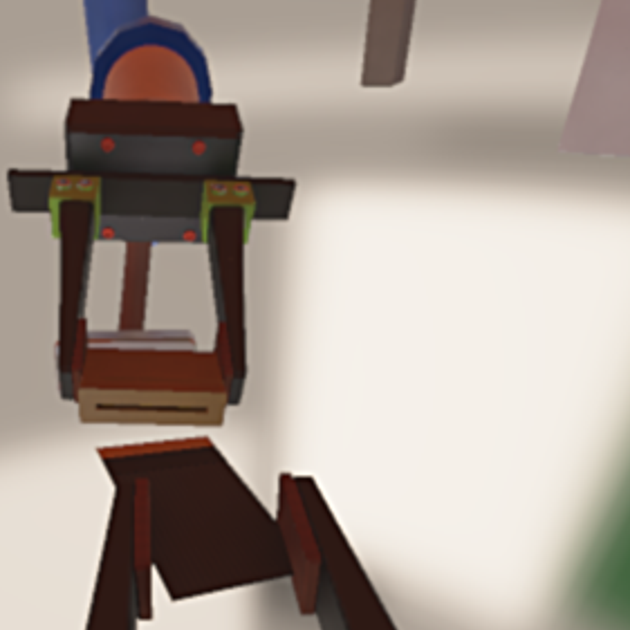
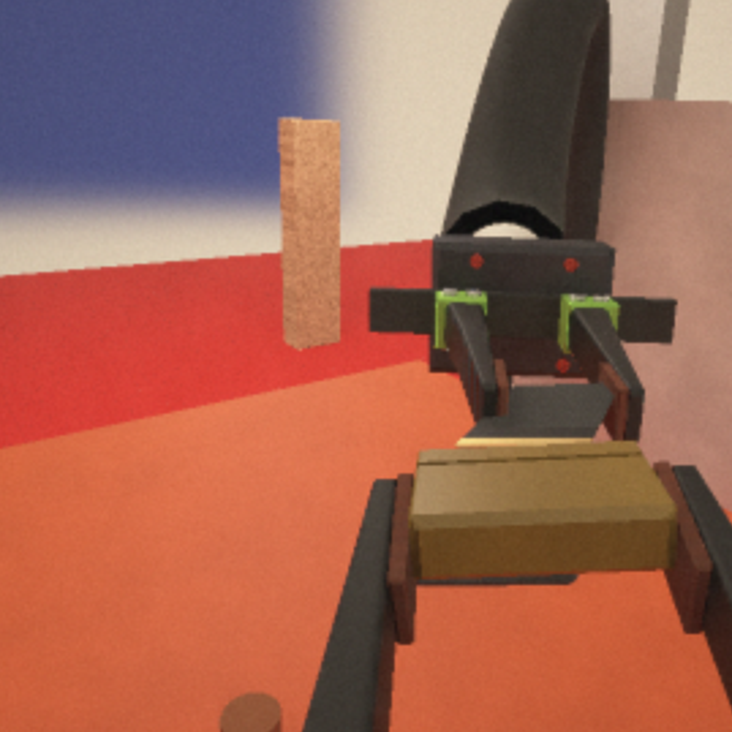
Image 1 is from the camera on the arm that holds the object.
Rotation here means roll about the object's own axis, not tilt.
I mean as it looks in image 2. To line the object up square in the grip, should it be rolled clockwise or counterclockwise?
Clockwise
